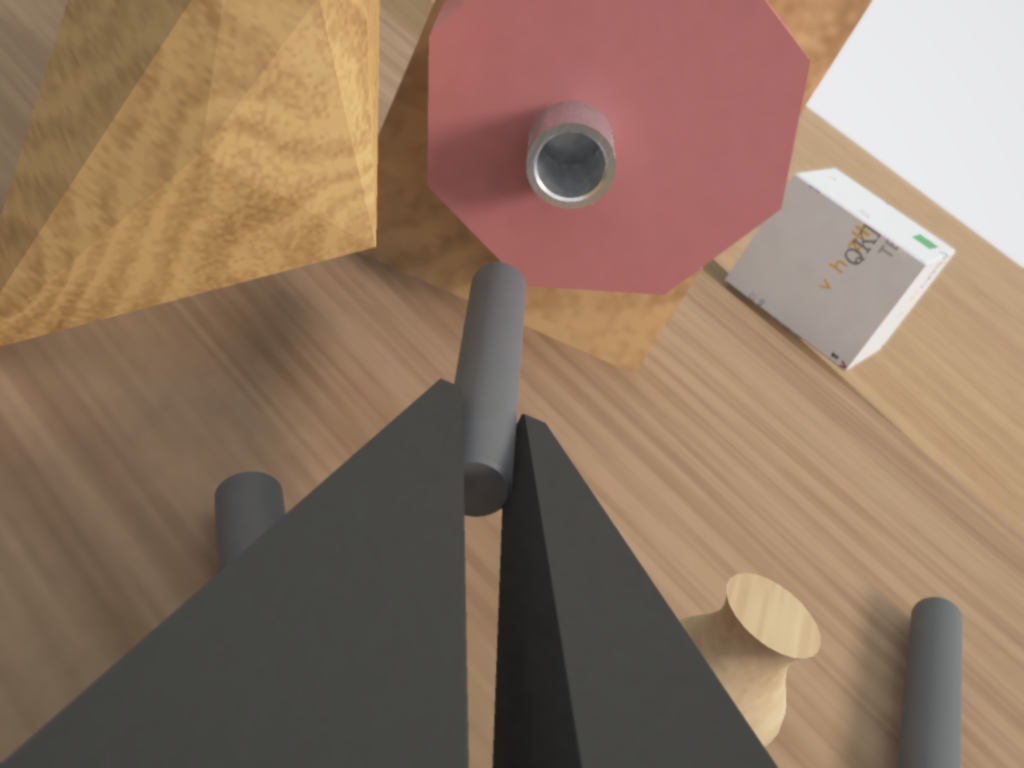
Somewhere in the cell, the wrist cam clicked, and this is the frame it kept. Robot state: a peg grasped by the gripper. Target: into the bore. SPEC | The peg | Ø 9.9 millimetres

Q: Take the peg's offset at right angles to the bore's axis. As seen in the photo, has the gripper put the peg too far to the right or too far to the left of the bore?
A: It has put it too far to the left.
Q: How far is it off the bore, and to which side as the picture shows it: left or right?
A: 11.4 mm to the left
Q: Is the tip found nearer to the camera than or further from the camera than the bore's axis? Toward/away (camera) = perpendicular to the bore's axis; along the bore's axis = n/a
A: Further
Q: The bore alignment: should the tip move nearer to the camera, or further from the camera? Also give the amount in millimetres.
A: Nearer, 19.0 mm
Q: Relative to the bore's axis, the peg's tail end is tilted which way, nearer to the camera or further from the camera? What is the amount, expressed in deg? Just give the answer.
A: 0.0°
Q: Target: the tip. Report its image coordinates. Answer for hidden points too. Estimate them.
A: (498, 286)
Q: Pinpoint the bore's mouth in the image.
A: (570, 166)
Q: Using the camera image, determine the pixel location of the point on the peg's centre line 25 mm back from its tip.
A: (490, 356)
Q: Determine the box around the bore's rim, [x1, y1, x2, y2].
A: [536, 133, 605, 198]
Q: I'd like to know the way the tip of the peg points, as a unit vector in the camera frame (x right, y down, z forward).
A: [0.04, -0.53, 0.85]
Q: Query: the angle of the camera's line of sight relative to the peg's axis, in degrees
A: 26.6°
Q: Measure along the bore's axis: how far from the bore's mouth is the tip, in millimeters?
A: 10.7 mm
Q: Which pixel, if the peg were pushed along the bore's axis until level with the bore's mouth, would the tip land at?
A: (501, 260)
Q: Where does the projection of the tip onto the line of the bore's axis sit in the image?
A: (571, 189)
